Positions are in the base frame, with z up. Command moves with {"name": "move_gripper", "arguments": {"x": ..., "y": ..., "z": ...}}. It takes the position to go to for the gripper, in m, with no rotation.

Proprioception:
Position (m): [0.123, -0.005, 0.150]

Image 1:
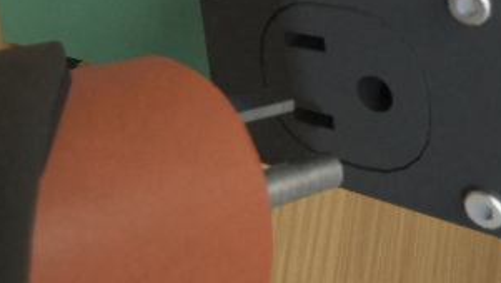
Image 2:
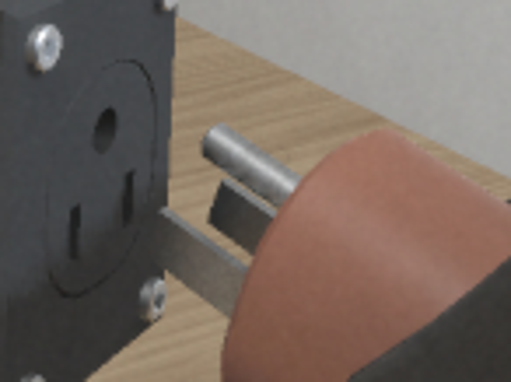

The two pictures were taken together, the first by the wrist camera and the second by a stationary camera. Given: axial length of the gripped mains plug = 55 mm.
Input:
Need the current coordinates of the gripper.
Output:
[0.123, -0.005, 0.150]
